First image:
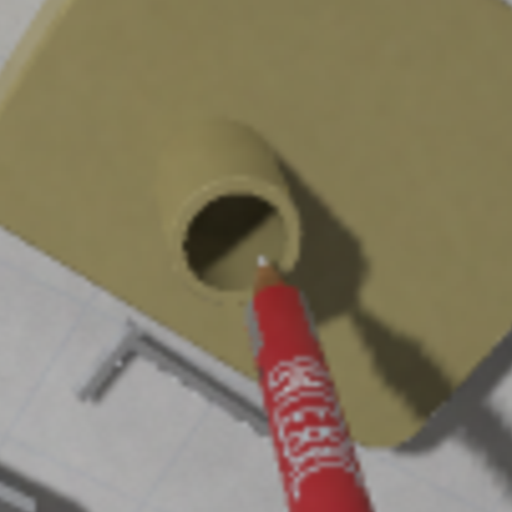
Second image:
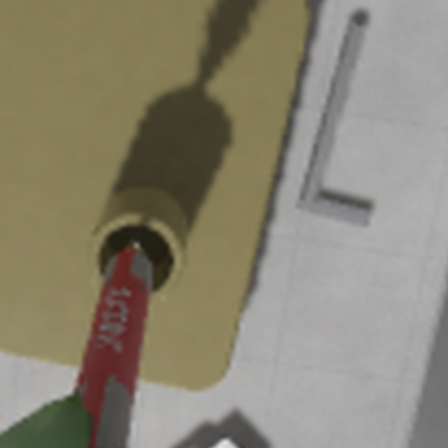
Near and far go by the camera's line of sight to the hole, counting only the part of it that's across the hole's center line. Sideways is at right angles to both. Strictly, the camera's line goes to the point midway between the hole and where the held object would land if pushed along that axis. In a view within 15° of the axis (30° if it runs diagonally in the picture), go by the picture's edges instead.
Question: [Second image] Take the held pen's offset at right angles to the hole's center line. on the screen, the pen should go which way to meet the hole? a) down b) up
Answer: a

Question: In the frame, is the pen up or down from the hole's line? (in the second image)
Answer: It's up from the line in the frame.

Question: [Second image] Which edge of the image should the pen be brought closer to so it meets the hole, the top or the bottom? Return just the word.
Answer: bottom

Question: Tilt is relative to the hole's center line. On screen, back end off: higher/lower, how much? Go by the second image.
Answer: Lower, 2°
